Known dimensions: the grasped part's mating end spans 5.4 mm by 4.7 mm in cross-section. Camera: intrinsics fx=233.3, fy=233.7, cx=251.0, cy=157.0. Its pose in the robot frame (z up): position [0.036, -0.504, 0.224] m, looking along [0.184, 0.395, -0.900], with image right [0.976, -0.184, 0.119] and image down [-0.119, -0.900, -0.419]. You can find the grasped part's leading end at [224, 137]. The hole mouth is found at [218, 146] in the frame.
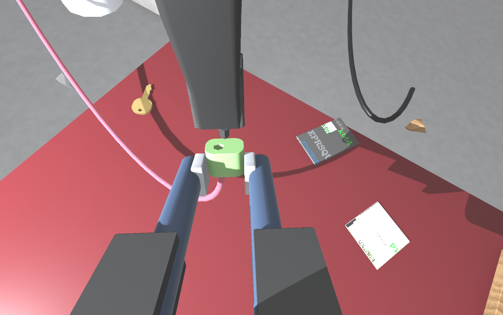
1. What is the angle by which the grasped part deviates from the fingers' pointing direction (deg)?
2.2

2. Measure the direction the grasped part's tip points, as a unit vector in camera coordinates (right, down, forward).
[0.01, 0.79, 0.62]

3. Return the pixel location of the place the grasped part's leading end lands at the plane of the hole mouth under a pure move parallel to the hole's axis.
[227, 161]

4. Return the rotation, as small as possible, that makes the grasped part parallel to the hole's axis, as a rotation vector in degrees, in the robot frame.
[0, 0, 0]

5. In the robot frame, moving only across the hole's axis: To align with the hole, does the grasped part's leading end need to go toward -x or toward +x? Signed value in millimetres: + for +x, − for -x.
-3.0

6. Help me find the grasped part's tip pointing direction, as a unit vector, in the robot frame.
[0.03, -0.46, -0.89]

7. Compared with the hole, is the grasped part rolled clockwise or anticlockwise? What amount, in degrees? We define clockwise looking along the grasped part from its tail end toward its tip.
Hard to tell from this view: somewhere between 27.0° clockwise and 16.0° anticlockwise. A closer look or another angle would help.

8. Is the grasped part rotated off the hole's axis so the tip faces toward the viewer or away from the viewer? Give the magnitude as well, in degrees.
Unclear from this view: somewhere between 13.0° toward and 18.0° away. A closer look or another angle would help.

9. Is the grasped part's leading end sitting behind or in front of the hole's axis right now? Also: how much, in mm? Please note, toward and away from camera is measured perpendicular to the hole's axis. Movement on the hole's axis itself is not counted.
15.0 mm in front

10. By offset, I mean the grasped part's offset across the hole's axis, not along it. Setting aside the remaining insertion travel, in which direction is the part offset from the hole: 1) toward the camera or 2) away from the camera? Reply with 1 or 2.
1
